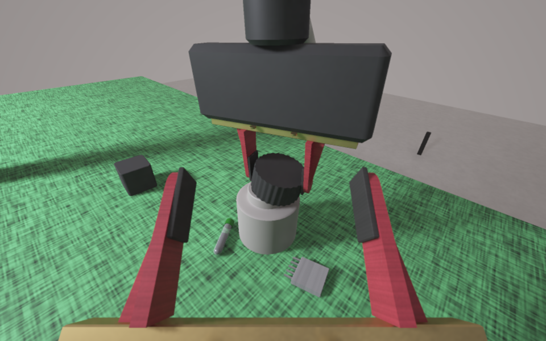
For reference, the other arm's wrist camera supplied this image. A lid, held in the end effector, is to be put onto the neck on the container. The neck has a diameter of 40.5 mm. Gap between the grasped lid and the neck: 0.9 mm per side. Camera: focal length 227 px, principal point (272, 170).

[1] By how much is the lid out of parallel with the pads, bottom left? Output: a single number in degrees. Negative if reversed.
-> 15.3
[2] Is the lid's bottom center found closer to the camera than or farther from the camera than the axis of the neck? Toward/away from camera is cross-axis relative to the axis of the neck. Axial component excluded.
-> Closer
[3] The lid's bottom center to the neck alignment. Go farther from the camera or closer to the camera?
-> Farther
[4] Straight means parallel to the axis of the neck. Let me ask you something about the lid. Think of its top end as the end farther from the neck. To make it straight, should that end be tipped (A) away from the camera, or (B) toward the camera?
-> A
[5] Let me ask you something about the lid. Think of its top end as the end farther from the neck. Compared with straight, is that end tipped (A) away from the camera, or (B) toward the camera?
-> B
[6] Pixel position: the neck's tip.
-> (268, 187)
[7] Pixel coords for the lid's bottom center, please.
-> (275, 186)
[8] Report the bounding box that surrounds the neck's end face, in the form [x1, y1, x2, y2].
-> [248, 175, 288, 200]
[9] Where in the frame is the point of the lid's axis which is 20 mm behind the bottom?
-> (280, 170)
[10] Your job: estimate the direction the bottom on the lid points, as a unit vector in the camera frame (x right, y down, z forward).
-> [-0.21, 0.75, 0.63]
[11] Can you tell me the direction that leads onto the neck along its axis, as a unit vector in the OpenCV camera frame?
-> [-0.03, 0.83, 0.56]
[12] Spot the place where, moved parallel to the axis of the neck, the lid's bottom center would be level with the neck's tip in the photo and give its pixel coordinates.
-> (275, 193)
